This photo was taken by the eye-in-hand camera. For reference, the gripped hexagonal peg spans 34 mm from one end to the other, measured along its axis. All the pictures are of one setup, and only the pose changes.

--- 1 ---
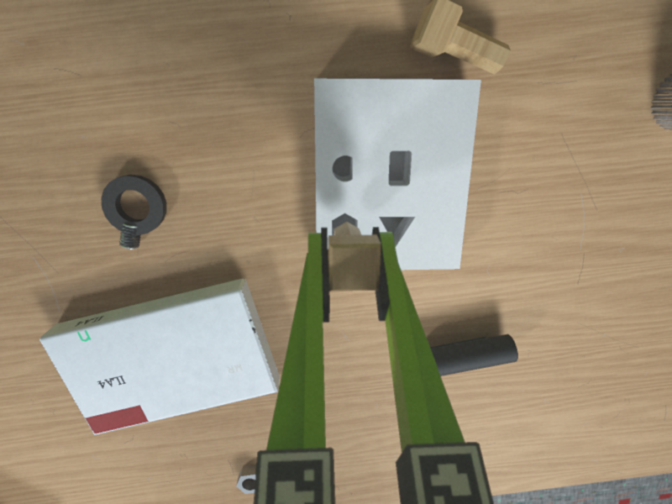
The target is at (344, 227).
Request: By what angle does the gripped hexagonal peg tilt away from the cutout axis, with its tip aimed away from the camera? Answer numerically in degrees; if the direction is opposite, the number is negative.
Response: 0
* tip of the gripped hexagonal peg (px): (346, 235)
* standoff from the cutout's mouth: 10.7 mm

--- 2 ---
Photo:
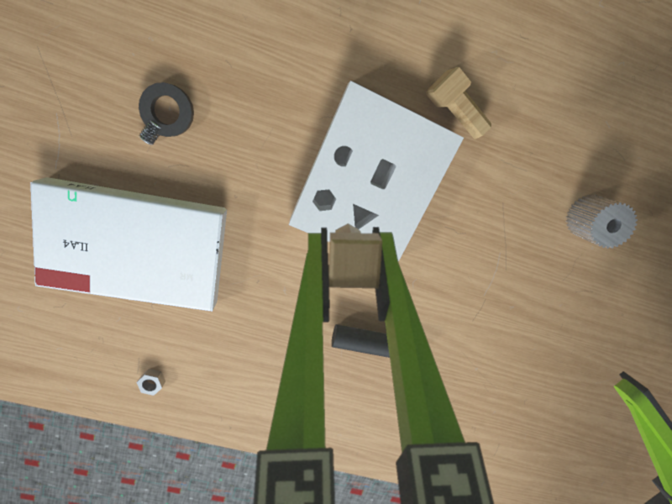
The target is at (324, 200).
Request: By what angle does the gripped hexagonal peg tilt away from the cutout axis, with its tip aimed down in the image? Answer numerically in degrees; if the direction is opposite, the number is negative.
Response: +2
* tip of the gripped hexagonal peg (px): (347, 237)
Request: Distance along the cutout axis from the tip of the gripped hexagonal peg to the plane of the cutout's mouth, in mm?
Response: Unclear from nearly end-on: roughly 35 to 56 mm. A look from the side would help.

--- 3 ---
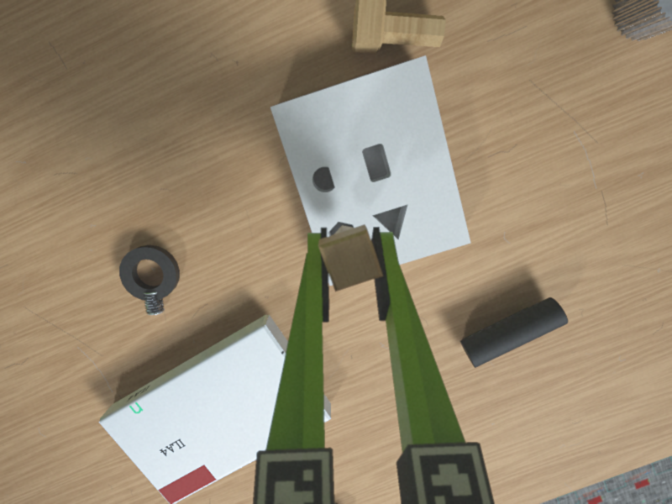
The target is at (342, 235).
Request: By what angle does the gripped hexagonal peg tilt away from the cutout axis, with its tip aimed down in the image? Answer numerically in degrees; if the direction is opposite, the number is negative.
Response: 0
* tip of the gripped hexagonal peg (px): (346, 238)
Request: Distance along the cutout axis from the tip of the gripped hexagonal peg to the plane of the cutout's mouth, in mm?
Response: Unclear from nearly end-on: roughly 0 to 14 mm. A look from the side would help.

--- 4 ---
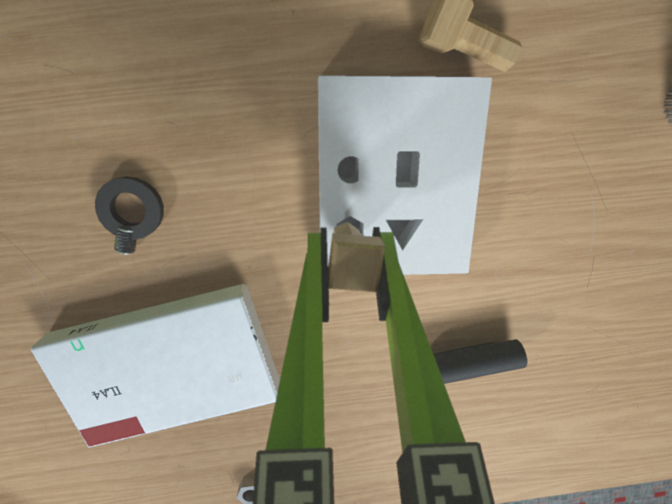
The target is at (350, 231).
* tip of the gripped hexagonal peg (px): (345, 235)
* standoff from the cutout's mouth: 4.3 mm

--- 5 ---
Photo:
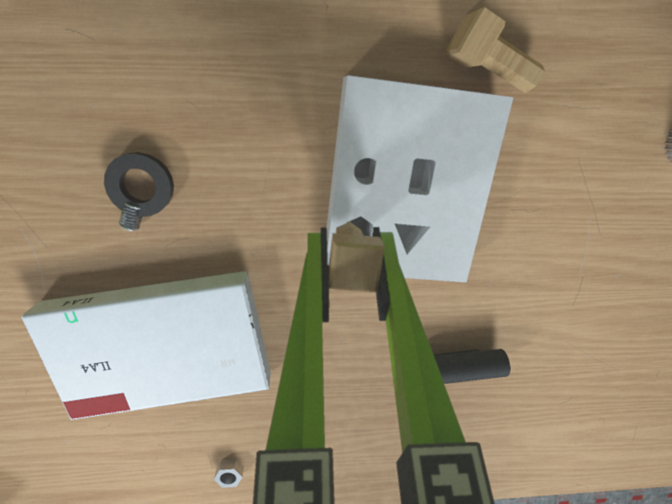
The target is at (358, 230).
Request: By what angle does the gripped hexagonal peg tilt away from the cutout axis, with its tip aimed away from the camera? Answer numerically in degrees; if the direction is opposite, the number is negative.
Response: +2
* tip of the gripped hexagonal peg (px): (347, 235)
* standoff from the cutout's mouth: 6.6 mm

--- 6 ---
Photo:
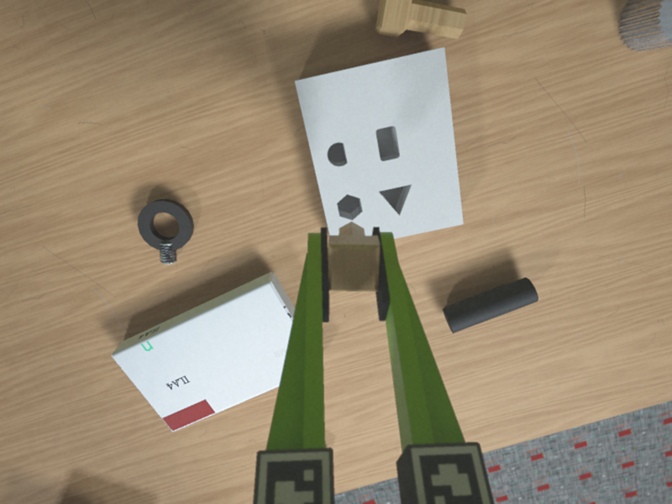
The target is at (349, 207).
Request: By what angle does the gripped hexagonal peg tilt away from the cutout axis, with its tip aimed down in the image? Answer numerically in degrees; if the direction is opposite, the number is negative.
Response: -1
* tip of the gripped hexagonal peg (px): (351, 235)
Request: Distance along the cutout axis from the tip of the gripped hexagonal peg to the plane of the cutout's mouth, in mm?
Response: Unclear from nearly end-on: roughly 13 to 32 mm. A look from the side would help.

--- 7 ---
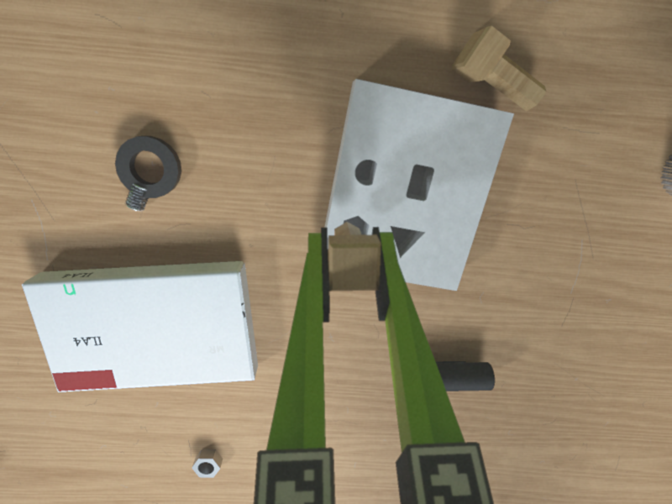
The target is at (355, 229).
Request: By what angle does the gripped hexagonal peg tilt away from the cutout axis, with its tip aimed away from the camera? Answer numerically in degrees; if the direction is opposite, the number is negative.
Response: 0
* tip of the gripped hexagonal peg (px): (346, 235)
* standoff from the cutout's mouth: 11.3 mm

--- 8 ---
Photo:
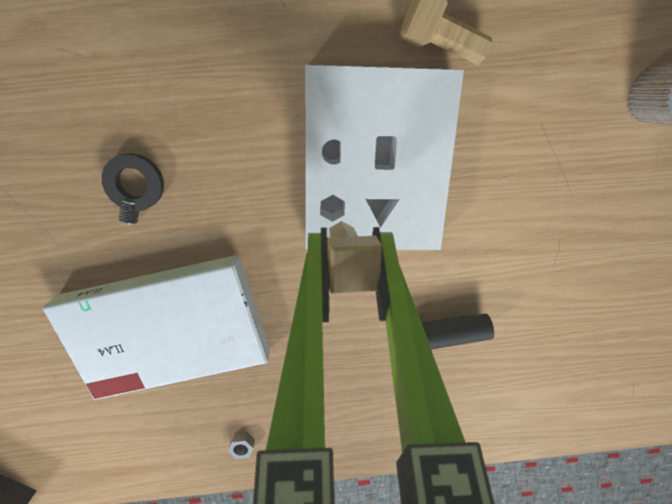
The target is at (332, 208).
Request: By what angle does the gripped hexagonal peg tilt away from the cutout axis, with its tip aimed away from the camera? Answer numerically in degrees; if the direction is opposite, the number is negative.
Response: -1
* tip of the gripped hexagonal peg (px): (341, 234)
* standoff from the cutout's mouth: 22.9 mm
